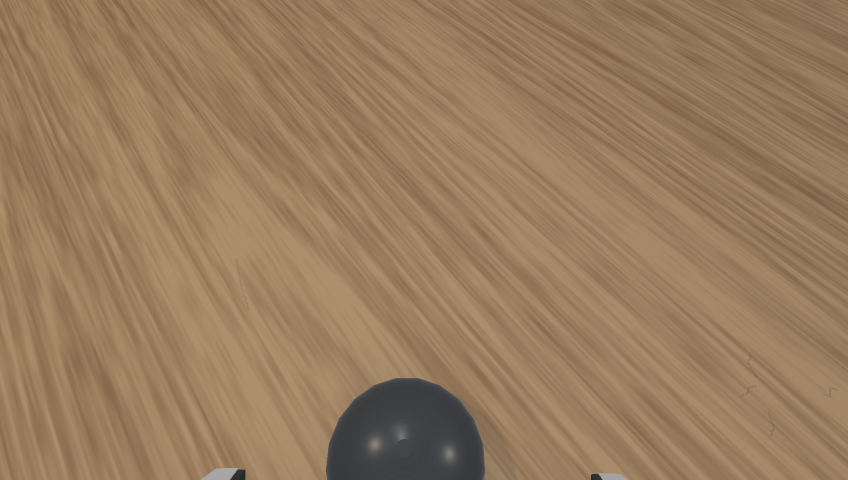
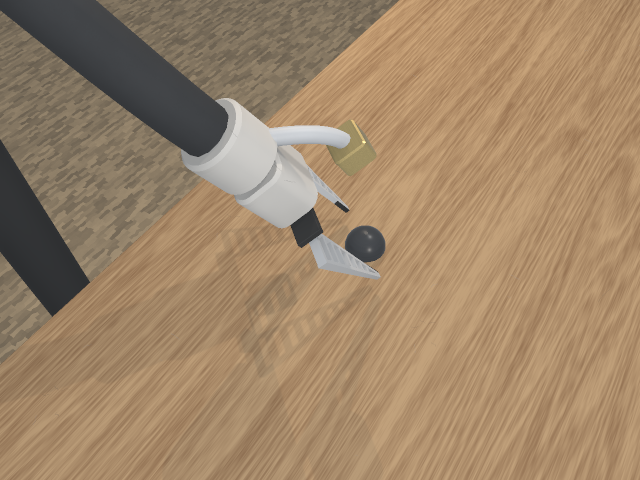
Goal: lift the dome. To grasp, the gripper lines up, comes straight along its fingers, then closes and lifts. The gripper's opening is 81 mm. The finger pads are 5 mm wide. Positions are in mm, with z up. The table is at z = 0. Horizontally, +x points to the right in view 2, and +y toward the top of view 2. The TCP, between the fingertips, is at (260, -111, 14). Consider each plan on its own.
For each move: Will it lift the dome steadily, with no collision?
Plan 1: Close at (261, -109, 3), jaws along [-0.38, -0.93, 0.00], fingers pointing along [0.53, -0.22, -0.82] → Yes
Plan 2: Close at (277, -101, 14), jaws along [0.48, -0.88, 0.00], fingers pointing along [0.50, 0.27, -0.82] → No
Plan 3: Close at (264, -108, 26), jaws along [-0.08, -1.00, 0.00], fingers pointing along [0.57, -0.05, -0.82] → No
